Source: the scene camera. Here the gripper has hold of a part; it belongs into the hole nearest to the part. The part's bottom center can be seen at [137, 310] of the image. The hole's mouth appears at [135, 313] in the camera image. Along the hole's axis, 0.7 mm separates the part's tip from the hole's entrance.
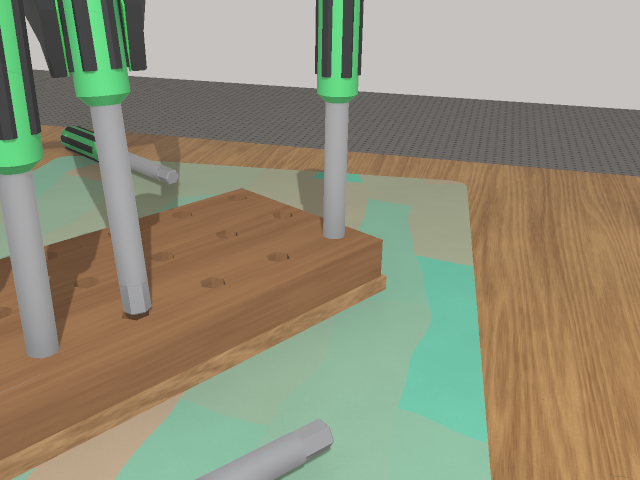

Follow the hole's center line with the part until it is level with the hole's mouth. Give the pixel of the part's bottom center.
[138, 312]

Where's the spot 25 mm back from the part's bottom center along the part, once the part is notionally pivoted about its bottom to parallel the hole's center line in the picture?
[130, 238]

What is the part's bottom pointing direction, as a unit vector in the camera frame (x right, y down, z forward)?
[0.07, 0.95, 0.29]

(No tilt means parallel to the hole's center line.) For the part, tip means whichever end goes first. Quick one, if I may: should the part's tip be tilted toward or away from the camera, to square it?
Away

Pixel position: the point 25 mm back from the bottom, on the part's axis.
[126, 235]

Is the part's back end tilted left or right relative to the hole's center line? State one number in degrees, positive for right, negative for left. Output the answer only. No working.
-3
